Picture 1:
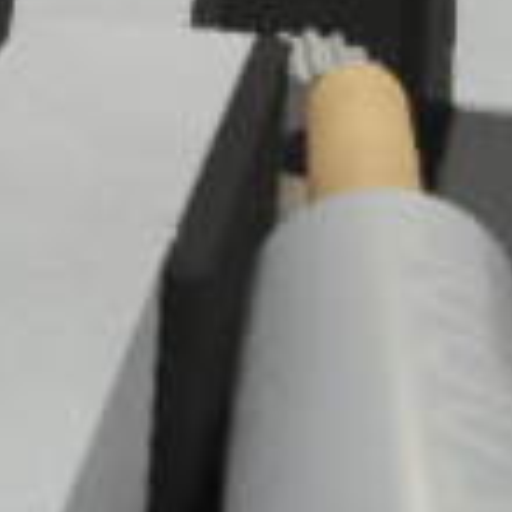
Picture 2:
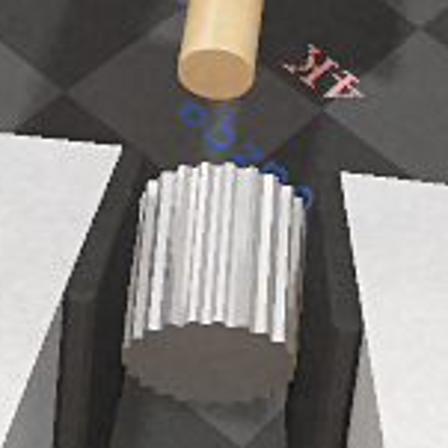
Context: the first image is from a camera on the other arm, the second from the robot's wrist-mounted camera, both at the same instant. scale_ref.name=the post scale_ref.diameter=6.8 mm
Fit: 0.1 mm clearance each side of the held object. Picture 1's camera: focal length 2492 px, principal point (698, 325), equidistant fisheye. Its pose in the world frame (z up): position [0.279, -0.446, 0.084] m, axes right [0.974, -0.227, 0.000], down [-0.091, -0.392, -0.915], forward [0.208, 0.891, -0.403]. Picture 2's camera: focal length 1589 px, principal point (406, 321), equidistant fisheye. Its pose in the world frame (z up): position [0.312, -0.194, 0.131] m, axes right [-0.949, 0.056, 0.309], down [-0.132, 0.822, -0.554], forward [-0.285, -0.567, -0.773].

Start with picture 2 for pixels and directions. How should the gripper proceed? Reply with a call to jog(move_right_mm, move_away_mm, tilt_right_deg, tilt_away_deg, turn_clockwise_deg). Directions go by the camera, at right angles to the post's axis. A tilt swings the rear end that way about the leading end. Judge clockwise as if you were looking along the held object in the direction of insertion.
jog(-2.1, -7.3, -2, -3, 0)

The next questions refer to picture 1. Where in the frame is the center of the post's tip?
(356, 113)

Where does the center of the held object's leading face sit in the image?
(314, 175)

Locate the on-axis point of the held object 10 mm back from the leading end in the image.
(307, 142)

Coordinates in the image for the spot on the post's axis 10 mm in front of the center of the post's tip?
(353, 75)

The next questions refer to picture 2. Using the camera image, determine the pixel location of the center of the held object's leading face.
(221, 210)

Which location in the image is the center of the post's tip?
(215, 74)

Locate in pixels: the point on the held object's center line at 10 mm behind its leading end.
(214, 308)

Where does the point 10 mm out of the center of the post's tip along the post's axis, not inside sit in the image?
(203, 162)

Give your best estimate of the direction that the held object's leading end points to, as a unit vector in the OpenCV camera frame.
[0.00, -0.87, 0.50]

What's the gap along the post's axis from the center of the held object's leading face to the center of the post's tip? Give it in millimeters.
9.5 mm

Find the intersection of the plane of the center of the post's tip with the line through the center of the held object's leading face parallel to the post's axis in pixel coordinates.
(231, 128)

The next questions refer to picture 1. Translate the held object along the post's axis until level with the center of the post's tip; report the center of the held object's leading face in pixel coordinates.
(316, 217)

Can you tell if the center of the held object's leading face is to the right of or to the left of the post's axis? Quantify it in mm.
3.1 mm left
